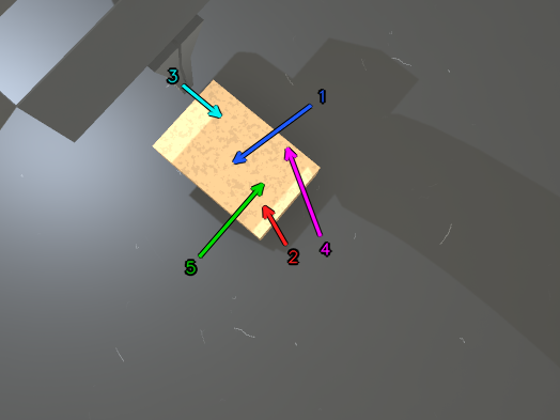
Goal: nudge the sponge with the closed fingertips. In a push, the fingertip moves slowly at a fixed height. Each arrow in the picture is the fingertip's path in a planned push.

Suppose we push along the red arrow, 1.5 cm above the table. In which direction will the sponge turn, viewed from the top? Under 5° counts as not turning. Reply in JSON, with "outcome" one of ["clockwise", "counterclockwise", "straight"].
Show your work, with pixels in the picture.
The push goes from [285, 243] to [264, 207].
In the picture, it goes mostly up.
The center of mass is at [237, 161].
The push's line passes through the center of mass.
Pushing up, through the center of mass, slides it with almost no turn.
Answer: {"outcome": "straight"}
